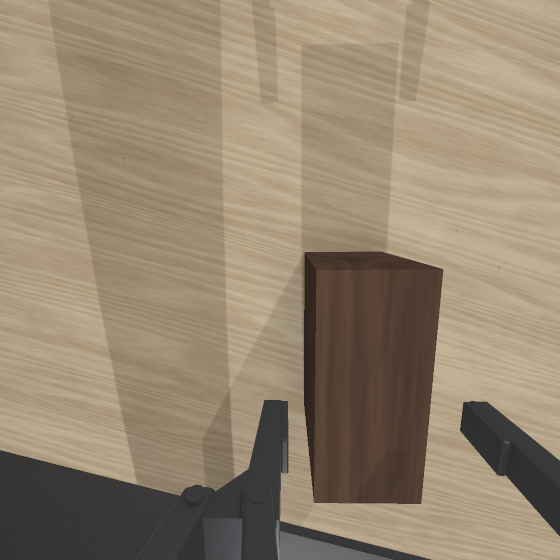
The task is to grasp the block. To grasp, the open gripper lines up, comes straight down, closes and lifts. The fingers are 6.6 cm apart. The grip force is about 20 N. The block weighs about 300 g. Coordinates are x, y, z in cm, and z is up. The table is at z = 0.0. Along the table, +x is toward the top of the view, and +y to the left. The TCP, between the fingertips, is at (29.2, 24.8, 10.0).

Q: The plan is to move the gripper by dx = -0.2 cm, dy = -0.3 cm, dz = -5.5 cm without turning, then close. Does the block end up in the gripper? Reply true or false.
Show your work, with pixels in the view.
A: Open fingertips: (293, 355) and (408, 355)
Their height above the table: 4.5 cm
Way in: clear.
The fingers overlap it by 3.5 cm from their tips.
Width at the pads: 5.2 cm
Once gripped, the pads press on it head-on.
Weight: about 300 g
Center of mass: (352, 356), 0.3 cm horizontally from the middle of where it's gripped
The pads can hold that.
Answer: true
